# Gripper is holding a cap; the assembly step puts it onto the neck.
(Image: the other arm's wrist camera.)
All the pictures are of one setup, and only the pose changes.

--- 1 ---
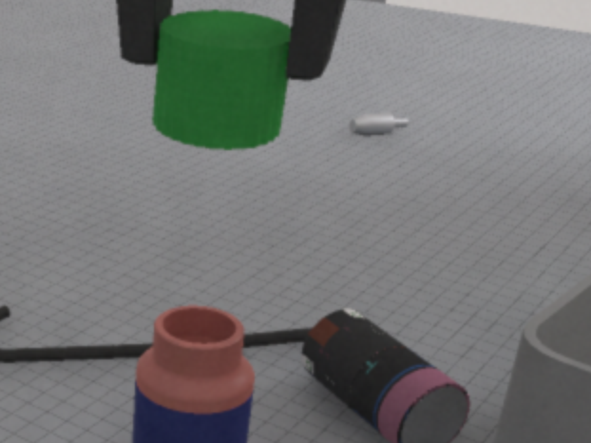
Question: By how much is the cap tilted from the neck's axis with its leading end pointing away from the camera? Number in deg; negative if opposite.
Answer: 3
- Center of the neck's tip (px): [199, 325]

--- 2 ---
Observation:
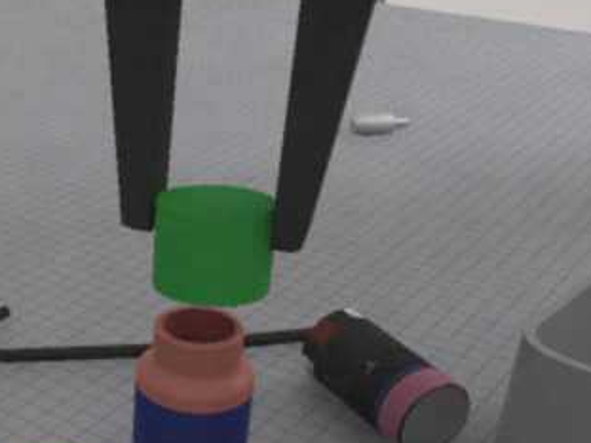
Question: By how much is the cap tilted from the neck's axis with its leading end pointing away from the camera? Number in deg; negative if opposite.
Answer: -6
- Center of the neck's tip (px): [199, 325]

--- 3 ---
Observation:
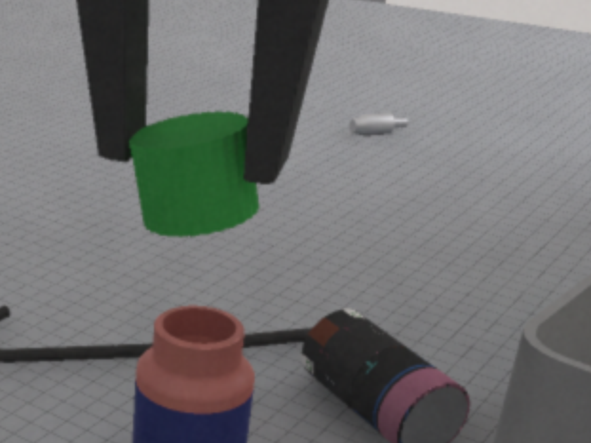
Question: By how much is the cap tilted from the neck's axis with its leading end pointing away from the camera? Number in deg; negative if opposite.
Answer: -2
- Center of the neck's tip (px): [199, 325]

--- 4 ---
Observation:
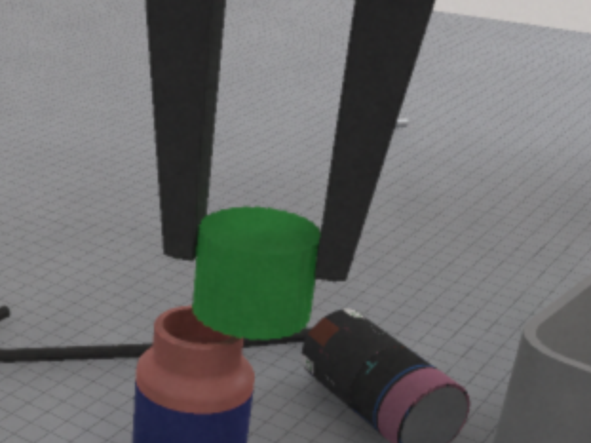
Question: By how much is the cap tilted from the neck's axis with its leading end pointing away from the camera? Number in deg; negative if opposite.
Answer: 0
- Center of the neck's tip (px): [199, 325]

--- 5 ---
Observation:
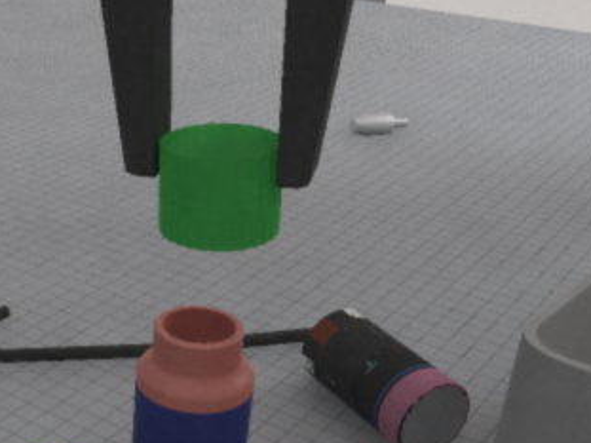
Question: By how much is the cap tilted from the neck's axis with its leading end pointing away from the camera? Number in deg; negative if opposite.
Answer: -1
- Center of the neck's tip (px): [199, 325]

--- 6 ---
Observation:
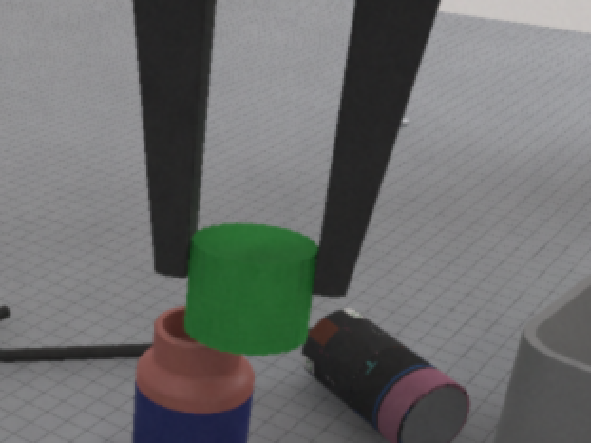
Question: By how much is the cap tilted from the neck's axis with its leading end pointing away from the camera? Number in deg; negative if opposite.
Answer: -5
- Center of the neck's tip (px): [199, 325]

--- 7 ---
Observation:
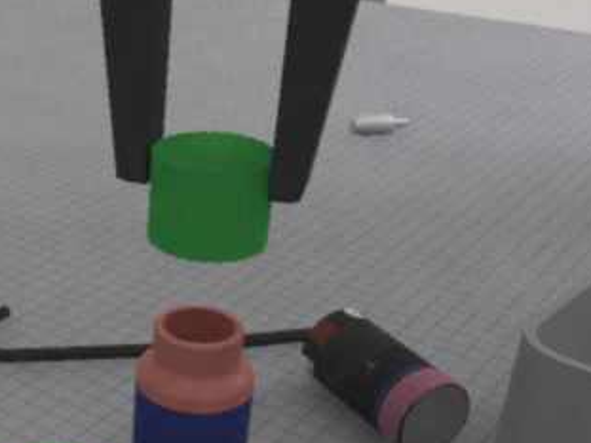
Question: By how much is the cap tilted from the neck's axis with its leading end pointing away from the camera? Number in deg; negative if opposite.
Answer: 0
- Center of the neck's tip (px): [199, 325]

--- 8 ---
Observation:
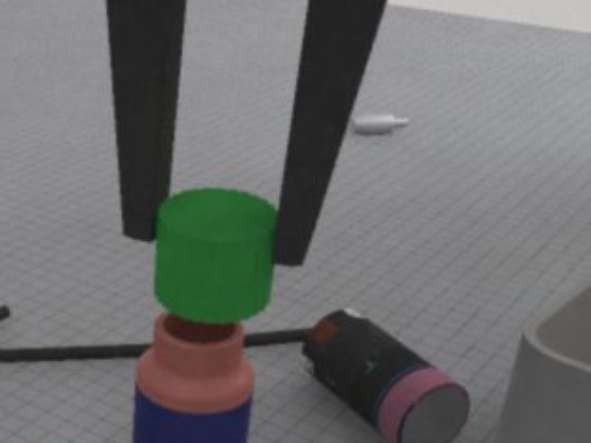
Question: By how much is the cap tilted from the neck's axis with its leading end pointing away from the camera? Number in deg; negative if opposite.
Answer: 4
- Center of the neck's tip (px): [199, 325]
